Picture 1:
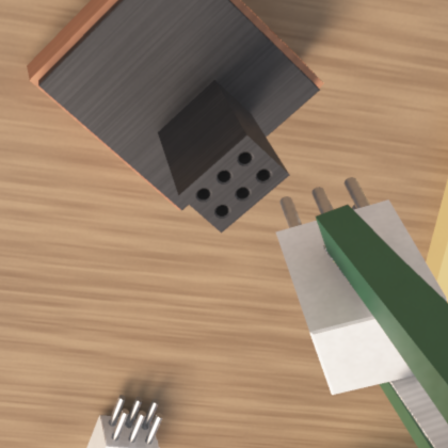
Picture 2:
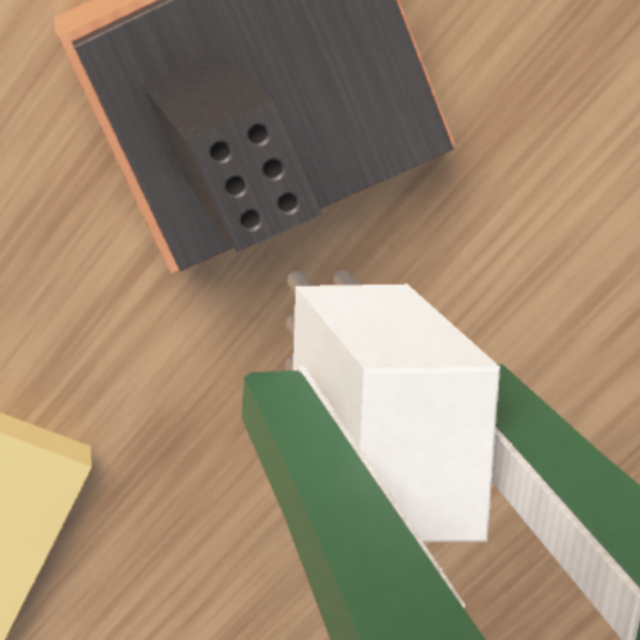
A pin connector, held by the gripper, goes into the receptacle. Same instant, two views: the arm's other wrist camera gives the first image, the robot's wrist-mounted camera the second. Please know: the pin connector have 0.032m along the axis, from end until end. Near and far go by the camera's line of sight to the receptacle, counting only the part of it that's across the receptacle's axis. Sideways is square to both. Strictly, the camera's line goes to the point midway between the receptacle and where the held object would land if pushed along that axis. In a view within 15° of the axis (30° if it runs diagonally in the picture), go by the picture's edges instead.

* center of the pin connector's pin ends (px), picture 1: [322, 204]
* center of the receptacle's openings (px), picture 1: [233, 185]
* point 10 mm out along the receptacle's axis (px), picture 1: [246, 212]
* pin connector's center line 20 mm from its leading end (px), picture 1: [358, 285]
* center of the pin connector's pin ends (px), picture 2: [317, 322]
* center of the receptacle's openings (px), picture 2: [254, 178]
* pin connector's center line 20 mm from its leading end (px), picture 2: [378, 396]
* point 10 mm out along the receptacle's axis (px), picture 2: [278, 205]
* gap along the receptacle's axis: 18.7 mm
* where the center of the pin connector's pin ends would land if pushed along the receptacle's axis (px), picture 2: [268, 258]
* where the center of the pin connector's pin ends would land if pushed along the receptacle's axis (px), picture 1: [288, 154]

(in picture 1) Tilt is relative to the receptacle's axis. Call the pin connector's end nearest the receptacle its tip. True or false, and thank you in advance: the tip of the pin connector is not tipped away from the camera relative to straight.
True

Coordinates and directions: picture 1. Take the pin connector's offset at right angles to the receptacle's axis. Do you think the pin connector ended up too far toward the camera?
Yes

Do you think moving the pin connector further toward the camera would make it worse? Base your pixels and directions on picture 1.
Yes

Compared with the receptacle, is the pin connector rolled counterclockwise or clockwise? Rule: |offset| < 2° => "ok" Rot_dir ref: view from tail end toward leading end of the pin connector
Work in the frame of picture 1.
clockwise

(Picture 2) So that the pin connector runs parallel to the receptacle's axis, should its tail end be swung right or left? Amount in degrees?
3.0° right

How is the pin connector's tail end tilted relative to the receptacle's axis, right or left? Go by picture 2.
left
